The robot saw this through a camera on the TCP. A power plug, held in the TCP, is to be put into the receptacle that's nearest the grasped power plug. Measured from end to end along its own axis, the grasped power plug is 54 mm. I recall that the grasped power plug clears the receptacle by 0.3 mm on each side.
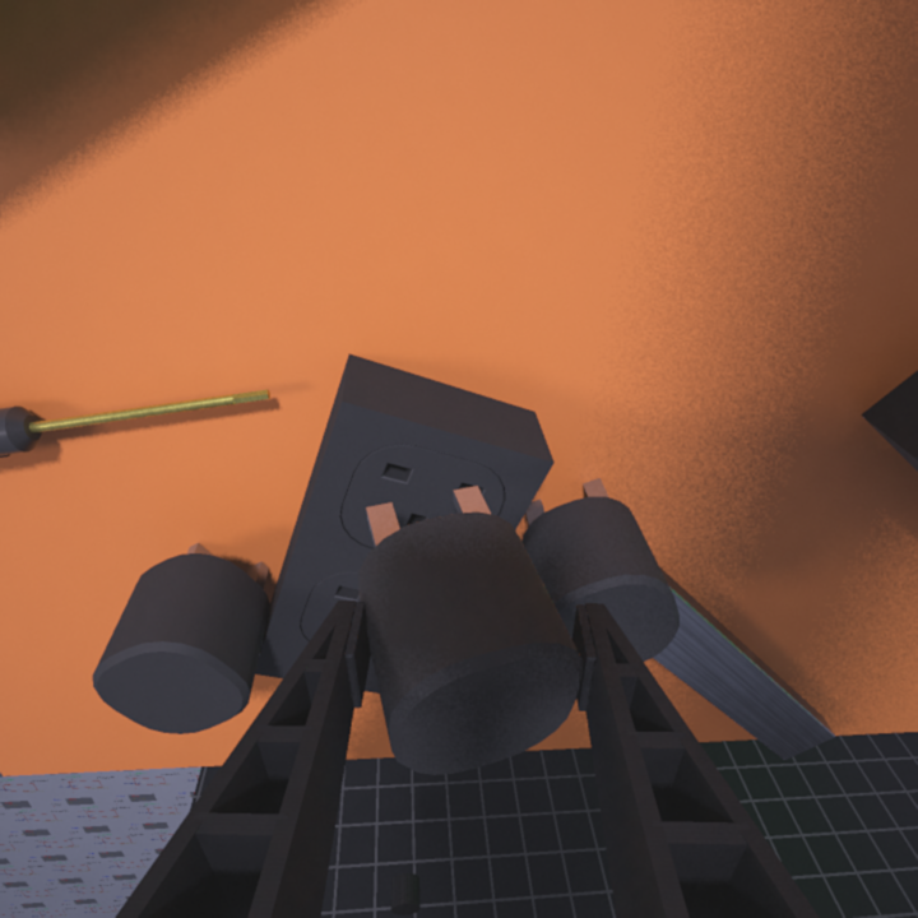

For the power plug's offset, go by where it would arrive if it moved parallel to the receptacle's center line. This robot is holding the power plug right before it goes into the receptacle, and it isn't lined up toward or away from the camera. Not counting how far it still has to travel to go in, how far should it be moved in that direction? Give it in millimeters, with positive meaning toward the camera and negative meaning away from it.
-7.8 mm
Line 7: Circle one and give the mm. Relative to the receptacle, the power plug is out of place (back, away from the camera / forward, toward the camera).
Forward, toward the camera, 7.8 mm
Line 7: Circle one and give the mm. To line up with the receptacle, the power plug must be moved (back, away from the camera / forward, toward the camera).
Back, away from the camera, 7.8 mm
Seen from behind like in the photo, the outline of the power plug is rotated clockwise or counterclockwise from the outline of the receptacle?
counterclockwise
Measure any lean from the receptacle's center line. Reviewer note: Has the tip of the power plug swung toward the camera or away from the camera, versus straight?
The tip has swung 5° toward the camera.
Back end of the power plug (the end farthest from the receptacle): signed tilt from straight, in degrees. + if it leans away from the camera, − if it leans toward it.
5°
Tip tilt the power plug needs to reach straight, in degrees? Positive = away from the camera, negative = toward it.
+5°
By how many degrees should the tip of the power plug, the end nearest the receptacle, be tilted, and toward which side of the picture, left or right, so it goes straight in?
12° to the right
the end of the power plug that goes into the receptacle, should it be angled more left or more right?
right
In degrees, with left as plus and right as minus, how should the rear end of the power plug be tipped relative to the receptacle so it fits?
+12°
